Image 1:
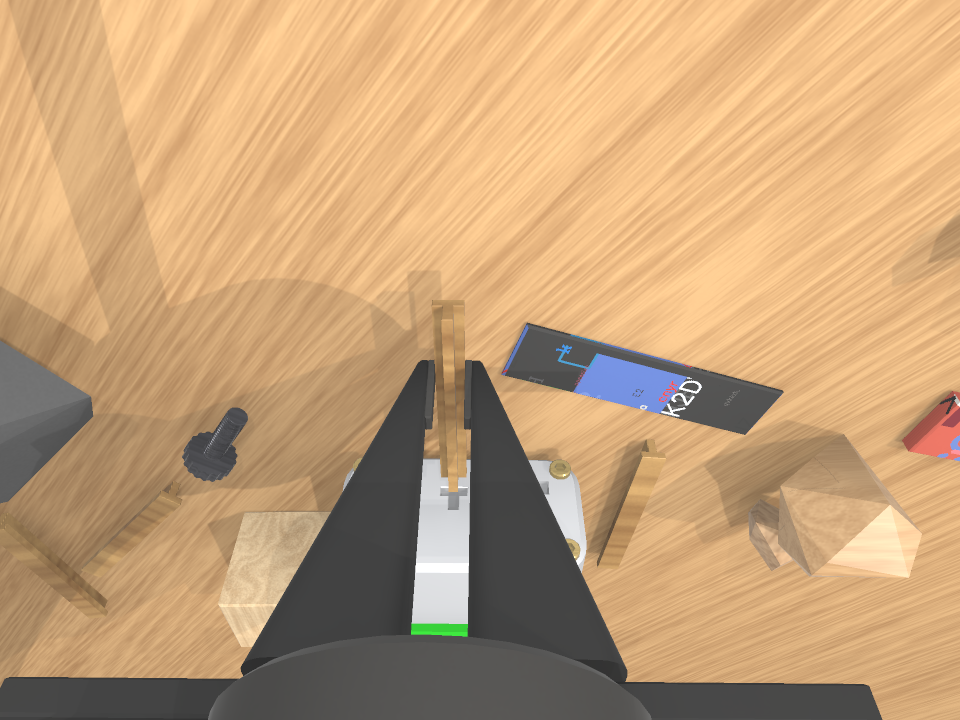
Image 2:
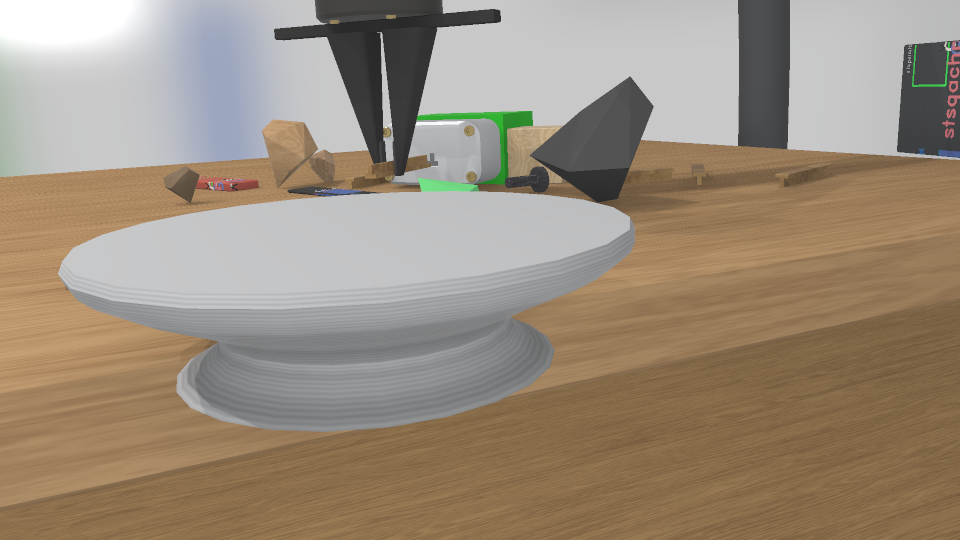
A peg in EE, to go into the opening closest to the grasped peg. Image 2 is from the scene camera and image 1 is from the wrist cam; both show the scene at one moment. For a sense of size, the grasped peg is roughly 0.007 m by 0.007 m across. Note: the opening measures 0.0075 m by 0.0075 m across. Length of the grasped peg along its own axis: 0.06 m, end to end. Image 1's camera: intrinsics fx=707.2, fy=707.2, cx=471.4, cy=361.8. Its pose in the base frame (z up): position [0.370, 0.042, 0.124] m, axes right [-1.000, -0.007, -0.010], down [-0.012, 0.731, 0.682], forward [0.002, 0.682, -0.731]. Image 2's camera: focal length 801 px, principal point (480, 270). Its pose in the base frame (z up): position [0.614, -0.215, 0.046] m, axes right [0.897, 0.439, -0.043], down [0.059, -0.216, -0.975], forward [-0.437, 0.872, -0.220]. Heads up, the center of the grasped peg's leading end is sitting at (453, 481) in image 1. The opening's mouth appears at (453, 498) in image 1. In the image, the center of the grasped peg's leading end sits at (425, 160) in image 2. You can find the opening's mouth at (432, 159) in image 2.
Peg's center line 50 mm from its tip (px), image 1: (448, 343)
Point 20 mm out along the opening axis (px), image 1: (453, 452)
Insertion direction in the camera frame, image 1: [-0.01, 0.73, 0.68]
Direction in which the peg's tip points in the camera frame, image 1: [0.00, 0.73, 0.68]
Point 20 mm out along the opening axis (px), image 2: (415, 162)
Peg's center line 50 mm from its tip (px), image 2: (380, 169)
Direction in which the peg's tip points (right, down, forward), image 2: [0.43, -0.22, 0.88]
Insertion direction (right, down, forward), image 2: [0.44, -0.22, 0.87]
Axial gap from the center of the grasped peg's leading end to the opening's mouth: 7.6 mm
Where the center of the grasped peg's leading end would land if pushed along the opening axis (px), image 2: (432, 159)
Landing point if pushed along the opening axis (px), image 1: (453, 498)
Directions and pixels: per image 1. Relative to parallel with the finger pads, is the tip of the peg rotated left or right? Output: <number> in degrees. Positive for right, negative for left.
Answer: 0.0
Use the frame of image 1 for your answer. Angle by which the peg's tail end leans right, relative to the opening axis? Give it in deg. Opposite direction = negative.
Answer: -0.7
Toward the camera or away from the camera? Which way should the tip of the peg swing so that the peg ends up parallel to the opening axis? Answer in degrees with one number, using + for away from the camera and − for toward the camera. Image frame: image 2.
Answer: -0.6
